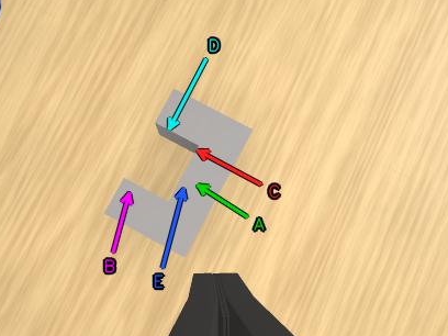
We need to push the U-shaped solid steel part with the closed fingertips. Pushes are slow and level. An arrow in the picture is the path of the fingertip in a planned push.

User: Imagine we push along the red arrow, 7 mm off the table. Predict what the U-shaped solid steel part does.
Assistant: It slides, and turns counterclockwise by about 30° (seen from above).

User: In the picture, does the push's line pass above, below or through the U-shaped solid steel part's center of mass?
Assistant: Above it

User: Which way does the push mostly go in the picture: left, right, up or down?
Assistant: left

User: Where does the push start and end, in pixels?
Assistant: From (260, 184) to (198, 151)
